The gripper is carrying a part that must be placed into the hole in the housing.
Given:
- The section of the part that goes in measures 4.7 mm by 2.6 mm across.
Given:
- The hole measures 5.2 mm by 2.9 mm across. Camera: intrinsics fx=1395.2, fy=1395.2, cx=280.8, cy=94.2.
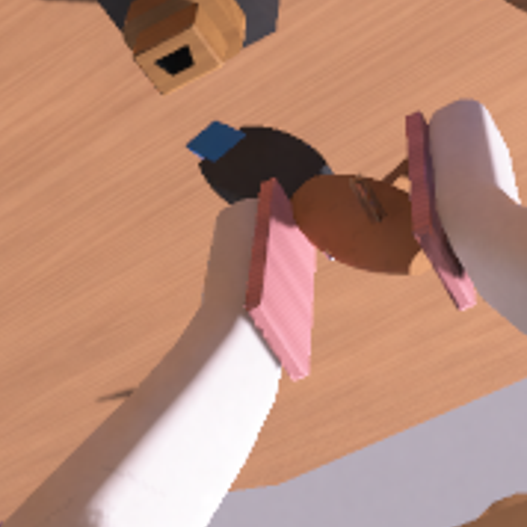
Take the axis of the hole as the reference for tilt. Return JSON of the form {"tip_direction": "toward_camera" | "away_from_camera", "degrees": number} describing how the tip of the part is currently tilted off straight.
{"tip_direction": "away_from_camera", "degrees": 25}
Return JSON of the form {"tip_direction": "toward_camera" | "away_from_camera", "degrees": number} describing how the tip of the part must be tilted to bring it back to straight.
{"tip_direction": "toward_camera", "degrees": 25}
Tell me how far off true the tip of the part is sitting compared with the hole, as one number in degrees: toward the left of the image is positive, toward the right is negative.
31°
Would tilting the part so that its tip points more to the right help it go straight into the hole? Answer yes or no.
yes
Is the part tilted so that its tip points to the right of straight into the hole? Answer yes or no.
no
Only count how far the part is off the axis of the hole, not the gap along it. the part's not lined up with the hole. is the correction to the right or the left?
to the left
